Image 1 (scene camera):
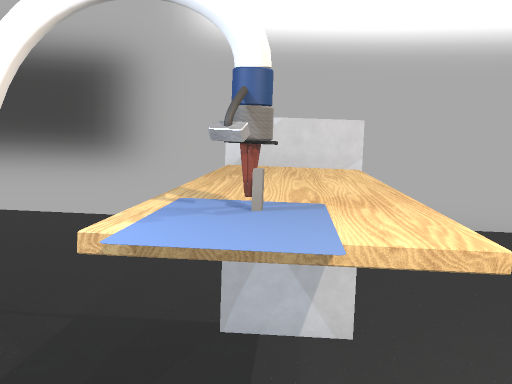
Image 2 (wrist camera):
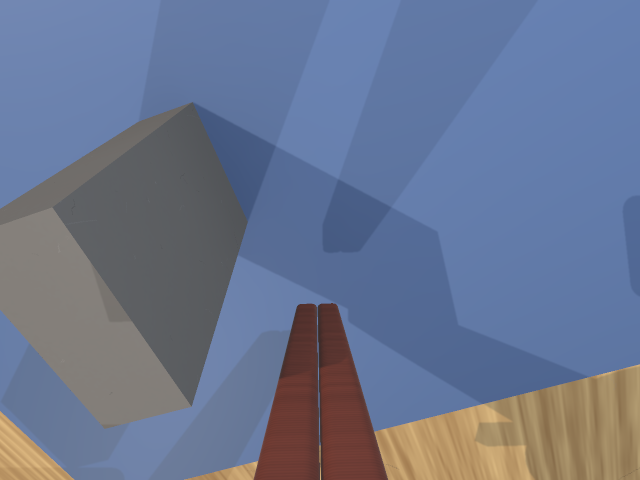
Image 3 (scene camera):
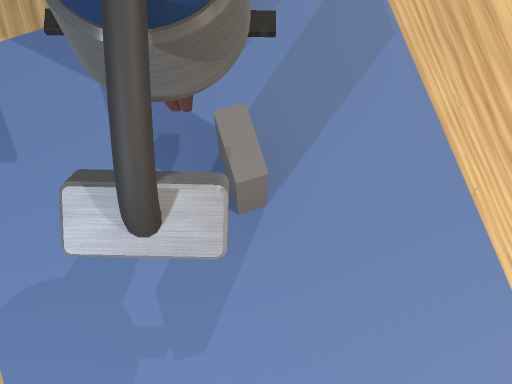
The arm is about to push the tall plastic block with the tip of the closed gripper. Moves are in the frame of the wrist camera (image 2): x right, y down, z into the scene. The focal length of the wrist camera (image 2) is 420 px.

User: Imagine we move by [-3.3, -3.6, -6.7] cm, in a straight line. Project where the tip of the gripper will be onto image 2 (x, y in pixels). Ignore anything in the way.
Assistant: [86, 146]

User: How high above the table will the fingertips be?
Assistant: 5.7 cm

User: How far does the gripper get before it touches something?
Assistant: About 2.8 cm
